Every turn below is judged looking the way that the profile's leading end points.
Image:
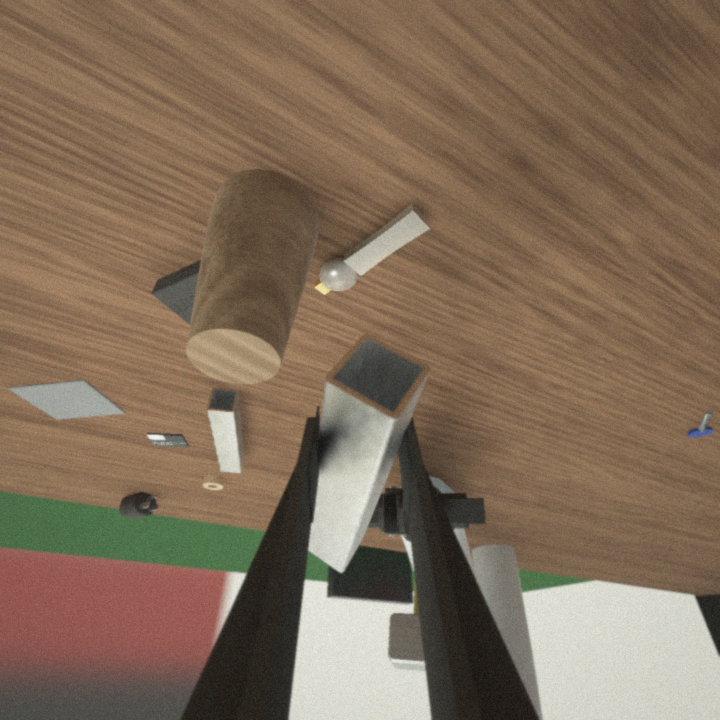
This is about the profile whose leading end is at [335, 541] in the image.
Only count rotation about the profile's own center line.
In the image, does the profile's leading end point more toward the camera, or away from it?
away

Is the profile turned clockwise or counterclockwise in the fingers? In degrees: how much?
clockwise, 31 deg

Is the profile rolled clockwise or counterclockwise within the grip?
clockwise
